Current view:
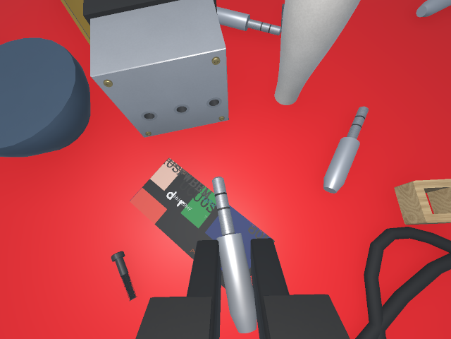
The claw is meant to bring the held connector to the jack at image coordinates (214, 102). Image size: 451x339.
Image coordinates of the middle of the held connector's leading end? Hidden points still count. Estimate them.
(217, 178)

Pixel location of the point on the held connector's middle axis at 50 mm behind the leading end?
(237, 281)

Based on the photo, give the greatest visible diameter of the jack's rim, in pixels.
10 px

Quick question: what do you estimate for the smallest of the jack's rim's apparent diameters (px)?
6 px

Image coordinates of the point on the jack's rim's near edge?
(213, 99)

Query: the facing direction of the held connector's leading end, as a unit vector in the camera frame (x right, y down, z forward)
[-0.19, -0.91, 0.36]

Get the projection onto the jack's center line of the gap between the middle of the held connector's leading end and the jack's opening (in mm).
53.1 mm

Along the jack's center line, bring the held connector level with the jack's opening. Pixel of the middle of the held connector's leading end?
(201, 96)

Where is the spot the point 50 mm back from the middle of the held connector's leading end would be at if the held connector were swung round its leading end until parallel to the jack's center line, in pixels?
(237, 280)

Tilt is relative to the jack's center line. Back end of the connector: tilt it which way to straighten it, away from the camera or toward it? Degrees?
Away from the camera, 3°

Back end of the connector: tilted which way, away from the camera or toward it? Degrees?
Toward the camera, 3°

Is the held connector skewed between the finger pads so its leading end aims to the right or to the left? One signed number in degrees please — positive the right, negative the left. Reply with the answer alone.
-9

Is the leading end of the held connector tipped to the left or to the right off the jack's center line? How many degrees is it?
0°

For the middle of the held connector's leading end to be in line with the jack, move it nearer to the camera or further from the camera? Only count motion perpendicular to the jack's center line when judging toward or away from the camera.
further

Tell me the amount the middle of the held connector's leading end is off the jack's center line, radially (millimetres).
11.5 mm
